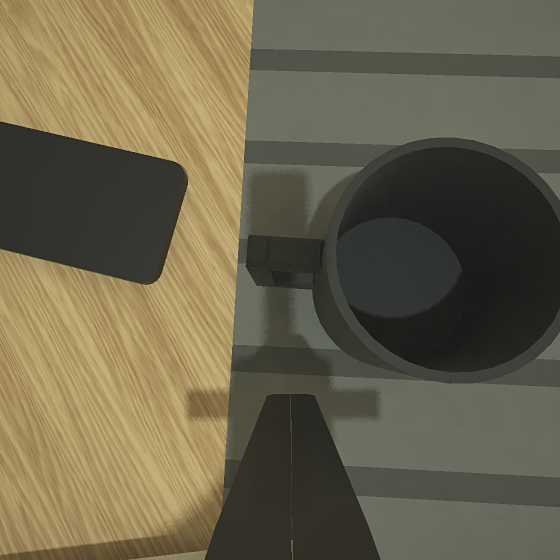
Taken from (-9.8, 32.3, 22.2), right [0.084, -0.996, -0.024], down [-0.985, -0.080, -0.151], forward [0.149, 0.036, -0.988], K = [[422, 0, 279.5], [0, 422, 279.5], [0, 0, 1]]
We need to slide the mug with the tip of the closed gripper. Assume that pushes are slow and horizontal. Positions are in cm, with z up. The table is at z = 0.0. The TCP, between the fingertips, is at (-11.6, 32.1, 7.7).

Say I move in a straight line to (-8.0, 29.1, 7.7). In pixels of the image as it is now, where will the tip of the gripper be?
(387, 297)

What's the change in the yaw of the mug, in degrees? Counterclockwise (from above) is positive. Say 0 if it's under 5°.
0

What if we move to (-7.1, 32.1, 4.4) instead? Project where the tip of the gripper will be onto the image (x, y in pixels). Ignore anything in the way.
(299, 281)

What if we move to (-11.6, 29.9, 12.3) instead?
(389, 434)

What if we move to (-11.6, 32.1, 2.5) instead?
(290, 384)

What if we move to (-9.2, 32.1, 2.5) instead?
(294, 331)

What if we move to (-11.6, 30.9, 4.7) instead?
(319, 392)
